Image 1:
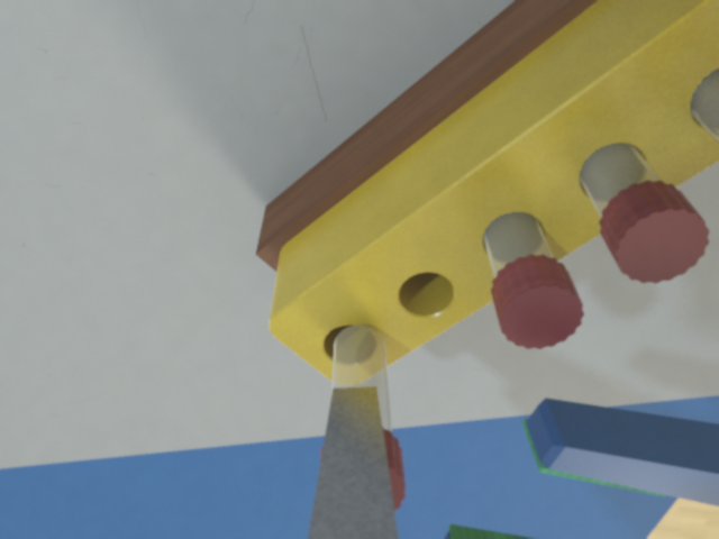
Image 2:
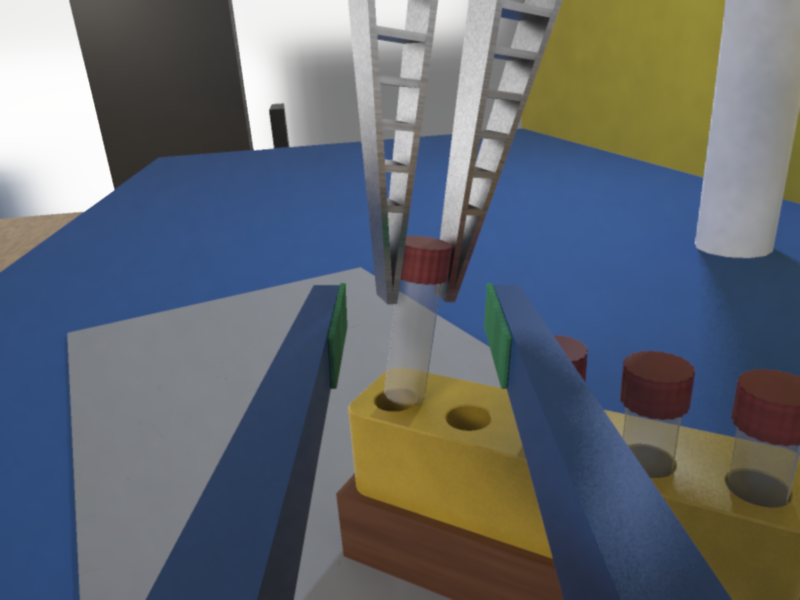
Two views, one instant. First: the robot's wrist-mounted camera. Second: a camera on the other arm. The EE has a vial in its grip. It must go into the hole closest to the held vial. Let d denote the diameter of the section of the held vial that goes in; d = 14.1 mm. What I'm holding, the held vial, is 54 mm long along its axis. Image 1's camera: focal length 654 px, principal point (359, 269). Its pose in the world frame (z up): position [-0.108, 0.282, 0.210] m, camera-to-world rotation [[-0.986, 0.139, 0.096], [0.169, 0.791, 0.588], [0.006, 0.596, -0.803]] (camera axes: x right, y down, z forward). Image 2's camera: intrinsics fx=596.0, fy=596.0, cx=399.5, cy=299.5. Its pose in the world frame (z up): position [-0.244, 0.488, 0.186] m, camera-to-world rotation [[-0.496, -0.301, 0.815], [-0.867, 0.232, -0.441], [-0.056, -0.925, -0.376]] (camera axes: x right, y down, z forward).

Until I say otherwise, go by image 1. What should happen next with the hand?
Tilt the vial's tail end 10 degrees away from the camera, pivoting on its tip. Move the vial 3 mm left and 2 mm away from the camera. Then guide it straight in.
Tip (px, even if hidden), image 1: (359, 345)
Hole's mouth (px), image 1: (349, 345)
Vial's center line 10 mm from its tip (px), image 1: (359, 365)
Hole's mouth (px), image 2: (395, 399)
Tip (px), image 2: (404, 395)
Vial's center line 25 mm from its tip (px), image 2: (413, 328)
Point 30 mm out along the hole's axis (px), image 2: (390, 320)
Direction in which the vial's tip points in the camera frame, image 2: [-0.11, 0.94, 0.32]
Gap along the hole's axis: 2 mm
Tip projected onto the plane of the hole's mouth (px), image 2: (404, 401)
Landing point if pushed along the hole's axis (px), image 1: (359, 339)
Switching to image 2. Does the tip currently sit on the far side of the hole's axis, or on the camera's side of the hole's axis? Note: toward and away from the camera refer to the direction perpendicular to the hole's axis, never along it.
Camera's side
